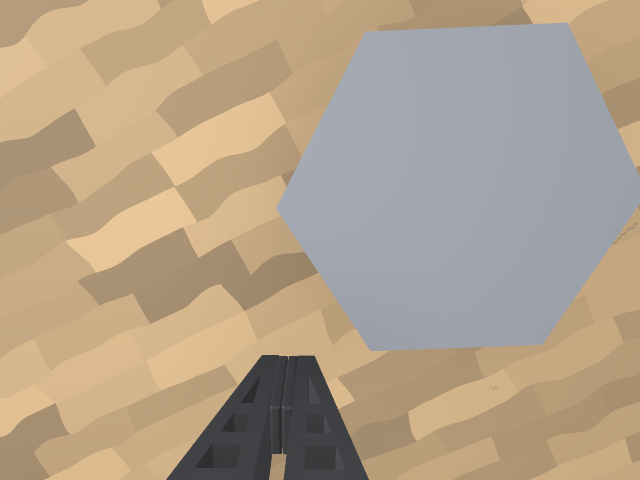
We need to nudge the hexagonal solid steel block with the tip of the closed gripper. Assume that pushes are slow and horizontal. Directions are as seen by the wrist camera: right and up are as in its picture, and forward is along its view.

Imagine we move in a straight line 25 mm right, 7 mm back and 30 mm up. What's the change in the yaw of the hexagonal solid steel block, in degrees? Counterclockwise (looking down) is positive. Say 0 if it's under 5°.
0
